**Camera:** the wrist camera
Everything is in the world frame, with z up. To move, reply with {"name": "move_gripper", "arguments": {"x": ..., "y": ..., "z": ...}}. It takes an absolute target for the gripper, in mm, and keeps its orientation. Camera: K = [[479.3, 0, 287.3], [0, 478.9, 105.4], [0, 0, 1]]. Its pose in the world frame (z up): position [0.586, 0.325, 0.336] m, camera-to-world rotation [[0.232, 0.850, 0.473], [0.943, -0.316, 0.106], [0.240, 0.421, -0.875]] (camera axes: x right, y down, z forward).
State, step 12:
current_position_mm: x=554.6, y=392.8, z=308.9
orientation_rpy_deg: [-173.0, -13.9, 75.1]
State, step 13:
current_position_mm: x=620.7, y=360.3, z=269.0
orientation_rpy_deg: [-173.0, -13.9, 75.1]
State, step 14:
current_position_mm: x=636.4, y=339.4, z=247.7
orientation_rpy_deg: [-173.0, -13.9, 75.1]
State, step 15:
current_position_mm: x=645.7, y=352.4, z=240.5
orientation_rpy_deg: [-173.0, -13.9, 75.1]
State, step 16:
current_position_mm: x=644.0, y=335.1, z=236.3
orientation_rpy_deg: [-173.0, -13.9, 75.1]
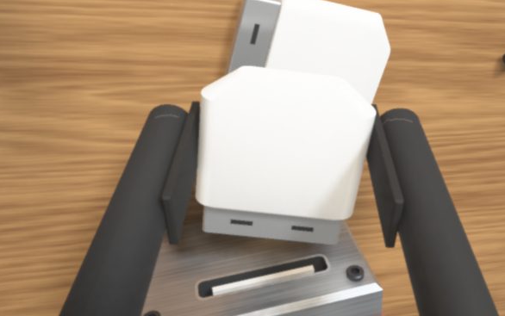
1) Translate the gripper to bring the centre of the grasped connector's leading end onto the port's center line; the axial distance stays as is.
{"name": "move_gripper", "arguments": {"x": 643.5, "y": 332.3, "z": 236.5}}
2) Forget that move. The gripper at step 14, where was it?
x=636.4, y=339.4, z=247.7
